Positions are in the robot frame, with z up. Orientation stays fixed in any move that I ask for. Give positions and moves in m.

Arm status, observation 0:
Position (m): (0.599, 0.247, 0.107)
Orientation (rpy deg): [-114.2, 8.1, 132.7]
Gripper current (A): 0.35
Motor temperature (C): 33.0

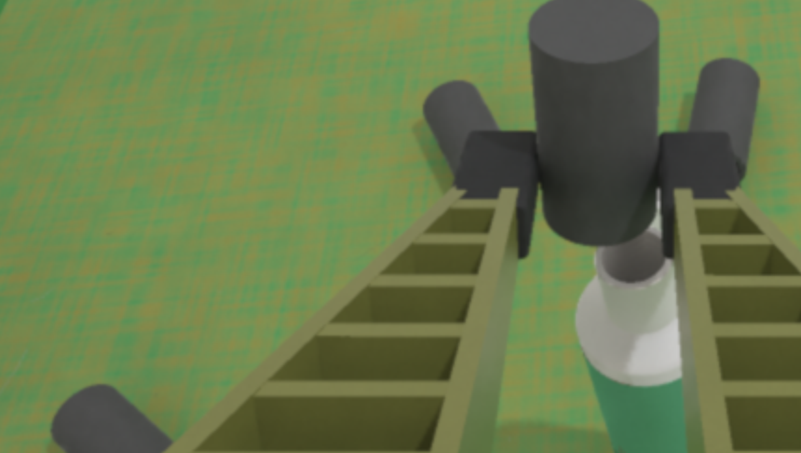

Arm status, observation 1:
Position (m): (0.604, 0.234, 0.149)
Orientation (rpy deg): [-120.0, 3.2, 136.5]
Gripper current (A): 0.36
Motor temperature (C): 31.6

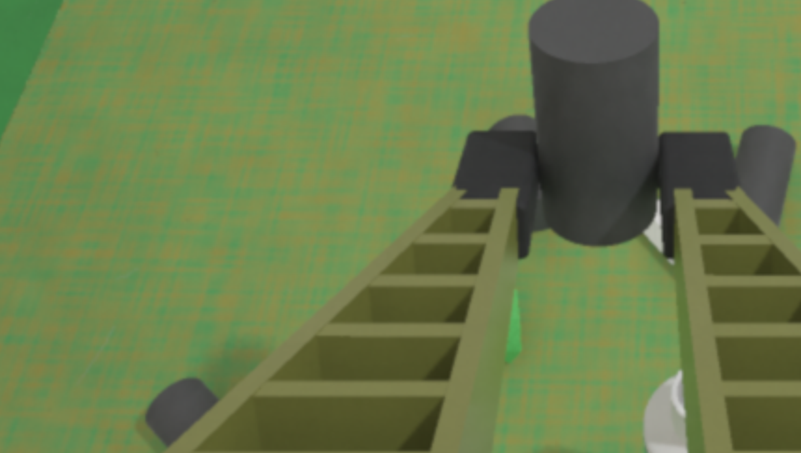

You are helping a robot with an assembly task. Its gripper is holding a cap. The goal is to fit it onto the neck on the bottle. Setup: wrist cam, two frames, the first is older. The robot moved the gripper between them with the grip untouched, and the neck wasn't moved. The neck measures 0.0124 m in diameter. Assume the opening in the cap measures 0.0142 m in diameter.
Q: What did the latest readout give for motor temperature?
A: 31.6 C
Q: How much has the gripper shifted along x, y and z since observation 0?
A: (0.005, -0.013, 0.042)
